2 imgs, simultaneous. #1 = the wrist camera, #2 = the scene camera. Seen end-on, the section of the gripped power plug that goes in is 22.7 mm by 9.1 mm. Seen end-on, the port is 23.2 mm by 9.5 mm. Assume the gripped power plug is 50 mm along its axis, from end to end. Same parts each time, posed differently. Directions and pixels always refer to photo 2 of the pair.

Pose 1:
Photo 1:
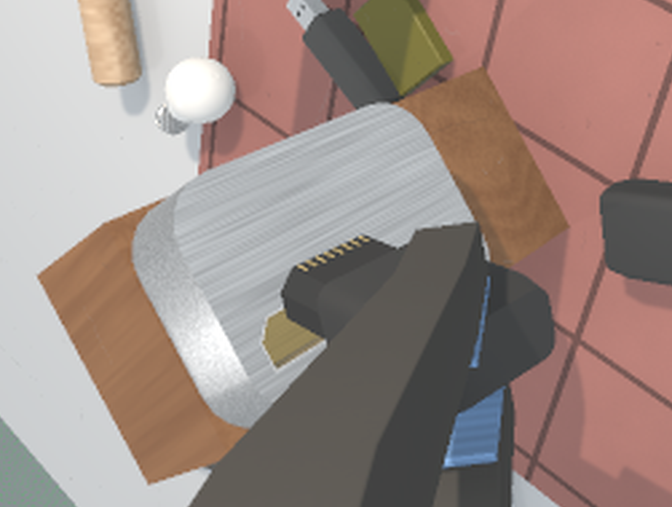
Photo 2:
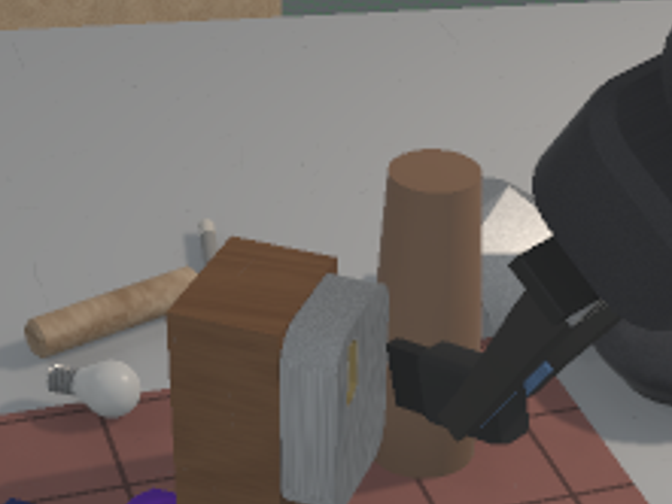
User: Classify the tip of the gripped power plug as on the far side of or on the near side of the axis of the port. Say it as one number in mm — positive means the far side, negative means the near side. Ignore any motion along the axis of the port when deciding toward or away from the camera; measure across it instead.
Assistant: 5.8
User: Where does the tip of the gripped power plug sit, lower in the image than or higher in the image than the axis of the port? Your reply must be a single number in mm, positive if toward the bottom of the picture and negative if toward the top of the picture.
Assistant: -3.6
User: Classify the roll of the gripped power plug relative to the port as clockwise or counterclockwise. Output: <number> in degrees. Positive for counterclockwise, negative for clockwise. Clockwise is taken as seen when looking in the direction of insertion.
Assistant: 0
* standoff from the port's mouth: 14.1 mm

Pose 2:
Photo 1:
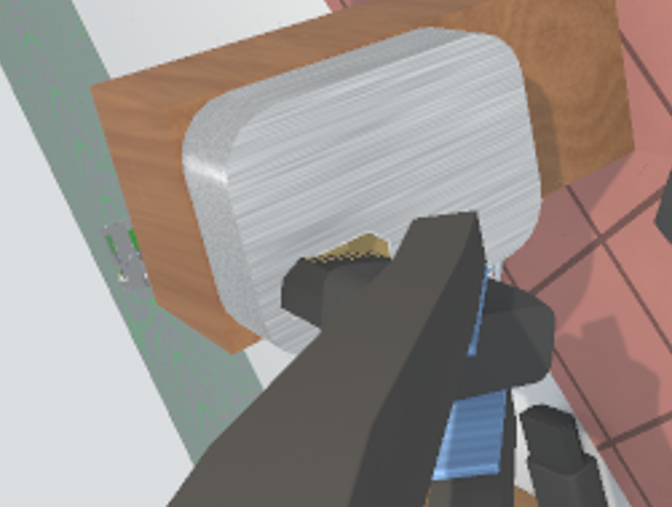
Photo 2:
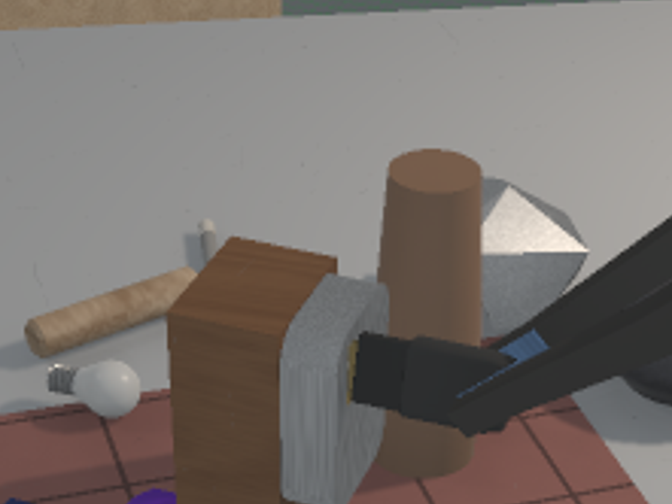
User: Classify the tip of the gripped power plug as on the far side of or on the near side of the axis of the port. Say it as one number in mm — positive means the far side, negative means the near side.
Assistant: -1.3
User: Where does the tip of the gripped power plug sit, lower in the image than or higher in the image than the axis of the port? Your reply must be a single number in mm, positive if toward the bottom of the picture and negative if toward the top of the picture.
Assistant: -2.0
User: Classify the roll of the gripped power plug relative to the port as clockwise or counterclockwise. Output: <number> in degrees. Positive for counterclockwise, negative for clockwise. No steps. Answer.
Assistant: -19
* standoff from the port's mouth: 2.0 mm

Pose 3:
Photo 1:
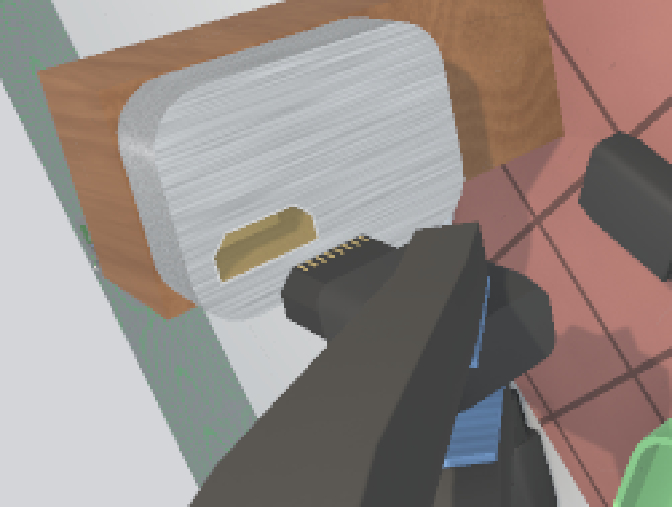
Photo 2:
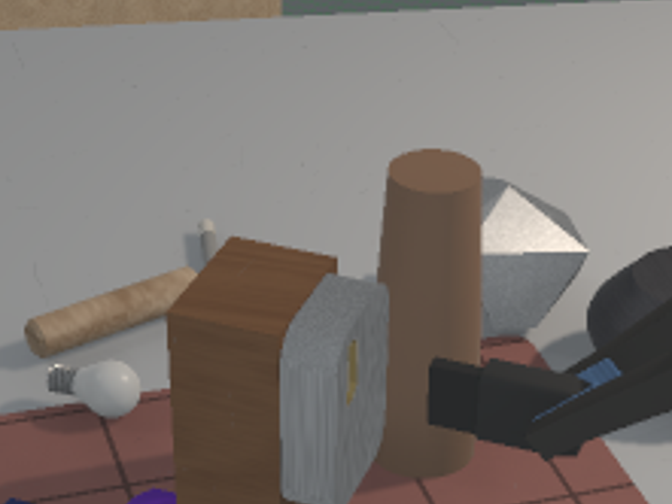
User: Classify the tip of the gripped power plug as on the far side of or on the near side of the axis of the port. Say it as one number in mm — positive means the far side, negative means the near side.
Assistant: 0.0
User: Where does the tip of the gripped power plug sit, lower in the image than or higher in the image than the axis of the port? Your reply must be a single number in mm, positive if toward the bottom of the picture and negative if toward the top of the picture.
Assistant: 0.0
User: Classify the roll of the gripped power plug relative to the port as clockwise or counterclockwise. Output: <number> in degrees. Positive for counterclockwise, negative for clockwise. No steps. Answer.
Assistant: 0
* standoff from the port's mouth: 27.3 mm
